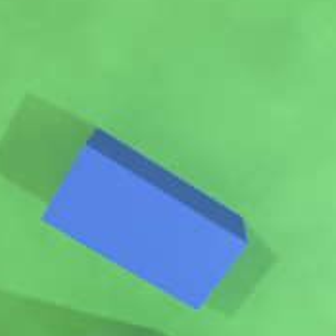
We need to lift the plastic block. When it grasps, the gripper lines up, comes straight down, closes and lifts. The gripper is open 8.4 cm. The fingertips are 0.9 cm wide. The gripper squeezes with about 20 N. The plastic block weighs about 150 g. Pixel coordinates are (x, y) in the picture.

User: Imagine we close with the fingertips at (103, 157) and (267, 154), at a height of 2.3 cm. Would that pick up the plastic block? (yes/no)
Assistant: no
